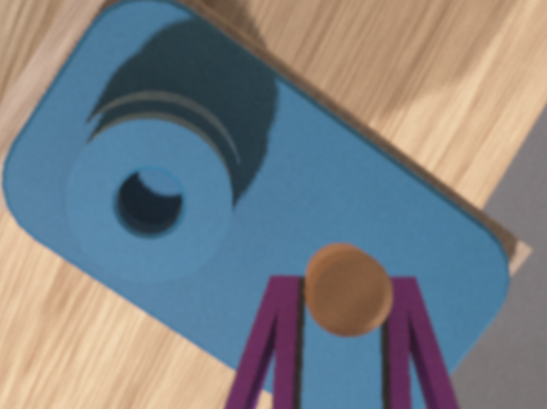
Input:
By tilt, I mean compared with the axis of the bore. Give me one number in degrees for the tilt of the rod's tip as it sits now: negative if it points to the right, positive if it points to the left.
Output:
-5°
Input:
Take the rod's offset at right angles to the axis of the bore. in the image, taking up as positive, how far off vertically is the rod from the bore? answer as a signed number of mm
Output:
-4 mm
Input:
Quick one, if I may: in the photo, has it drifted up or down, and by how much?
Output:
Down, 4 mm
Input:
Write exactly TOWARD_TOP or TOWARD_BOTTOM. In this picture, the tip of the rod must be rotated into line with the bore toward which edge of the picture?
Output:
TOWARD_TOP
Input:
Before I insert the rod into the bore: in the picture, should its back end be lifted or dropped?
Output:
Dropped
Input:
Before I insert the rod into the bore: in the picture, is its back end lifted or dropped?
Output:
Lifted
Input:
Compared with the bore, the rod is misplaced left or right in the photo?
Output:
Right
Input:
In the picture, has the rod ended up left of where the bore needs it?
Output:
No
